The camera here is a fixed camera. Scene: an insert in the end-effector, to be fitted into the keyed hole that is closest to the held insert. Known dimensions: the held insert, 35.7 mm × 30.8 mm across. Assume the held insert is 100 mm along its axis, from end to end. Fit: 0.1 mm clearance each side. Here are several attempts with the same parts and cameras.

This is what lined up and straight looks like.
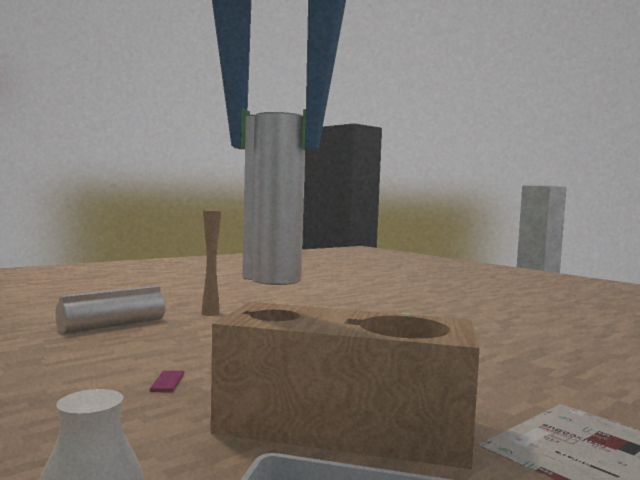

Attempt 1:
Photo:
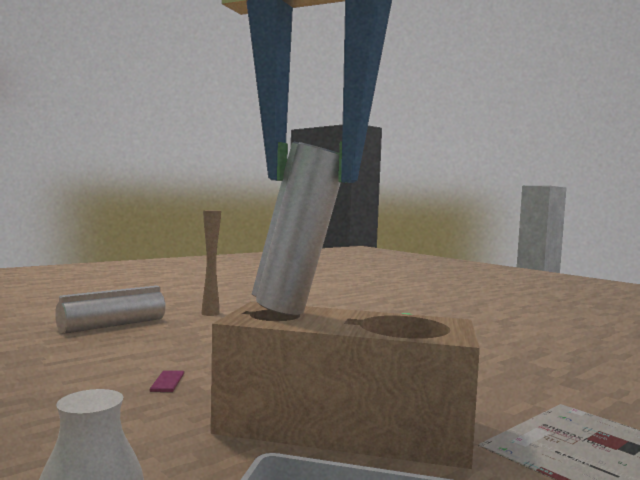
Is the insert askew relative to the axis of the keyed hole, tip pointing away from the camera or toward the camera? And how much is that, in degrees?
3° away
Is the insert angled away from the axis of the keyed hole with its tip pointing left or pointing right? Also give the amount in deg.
13° left
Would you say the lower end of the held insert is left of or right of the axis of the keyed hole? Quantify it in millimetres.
2.7 mm right
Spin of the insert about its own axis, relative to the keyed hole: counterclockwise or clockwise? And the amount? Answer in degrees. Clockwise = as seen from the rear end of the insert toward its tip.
20° clockwise
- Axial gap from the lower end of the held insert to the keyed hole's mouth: 5.2 mm
